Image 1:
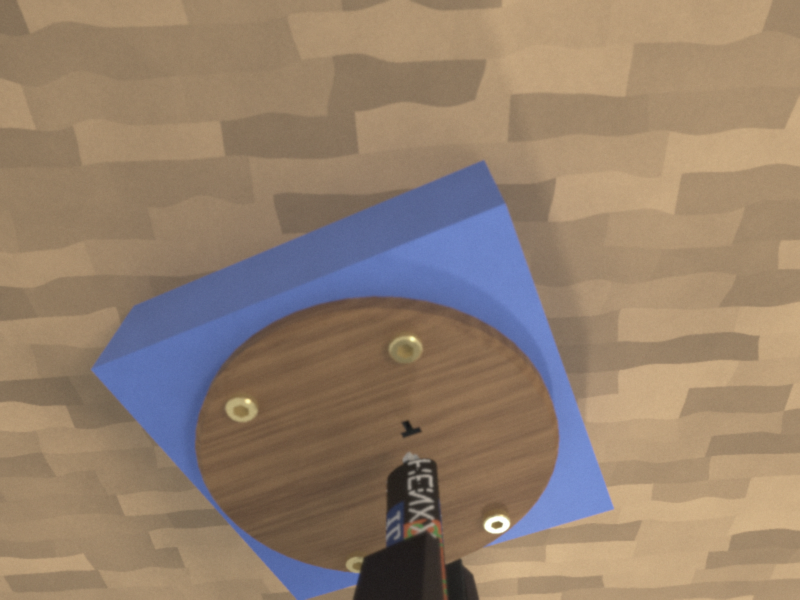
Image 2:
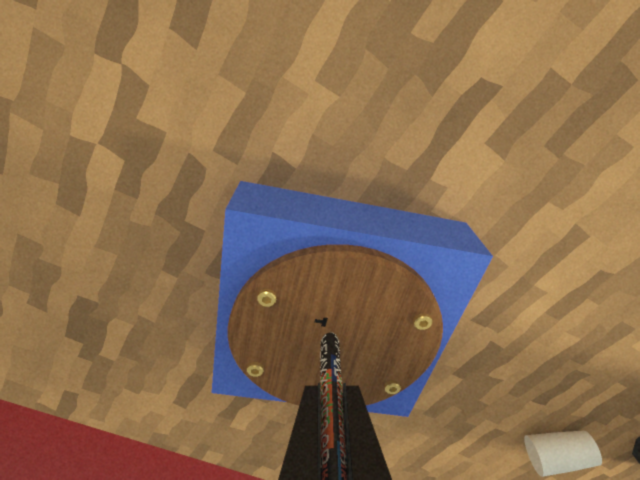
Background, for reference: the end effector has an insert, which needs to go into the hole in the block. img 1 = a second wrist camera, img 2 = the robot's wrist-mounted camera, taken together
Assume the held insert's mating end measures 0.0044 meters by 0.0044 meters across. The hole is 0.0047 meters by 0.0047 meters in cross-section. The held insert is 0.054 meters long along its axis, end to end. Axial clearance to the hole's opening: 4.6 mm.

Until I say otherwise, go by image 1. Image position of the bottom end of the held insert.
(411, 455)

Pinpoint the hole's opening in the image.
(408, 428)

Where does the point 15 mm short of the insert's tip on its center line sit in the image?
(412, 510)

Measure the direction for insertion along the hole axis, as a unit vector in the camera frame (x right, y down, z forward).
[-0.03, -0.52, 0.86]

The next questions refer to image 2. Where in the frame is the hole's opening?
(320, 321)

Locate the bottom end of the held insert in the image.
(329, 333)

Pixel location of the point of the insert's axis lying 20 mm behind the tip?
(330, 380)

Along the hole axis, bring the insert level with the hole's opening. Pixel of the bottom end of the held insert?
(329, 325)

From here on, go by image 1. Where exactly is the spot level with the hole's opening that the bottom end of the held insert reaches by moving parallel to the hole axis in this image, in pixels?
(410, 440)

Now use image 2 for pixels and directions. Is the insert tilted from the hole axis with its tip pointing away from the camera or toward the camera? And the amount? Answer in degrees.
toward, 1°

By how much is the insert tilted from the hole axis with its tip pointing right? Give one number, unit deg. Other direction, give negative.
0

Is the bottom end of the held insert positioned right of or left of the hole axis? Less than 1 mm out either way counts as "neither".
right

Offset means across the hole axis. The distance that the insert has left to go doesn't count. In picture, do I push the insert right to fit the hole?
No

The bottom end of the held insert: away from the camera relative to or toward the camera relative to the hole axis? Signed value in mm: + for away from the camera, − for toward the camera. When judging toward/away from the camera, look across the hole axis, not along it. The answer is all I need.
+1.9

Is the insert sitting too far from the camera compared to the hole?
Yes

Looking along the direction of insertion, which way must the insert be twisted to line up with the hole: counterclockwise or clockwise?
clockwise

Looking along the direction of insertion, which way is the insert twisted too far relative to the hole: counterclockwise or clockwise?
counterclockwise
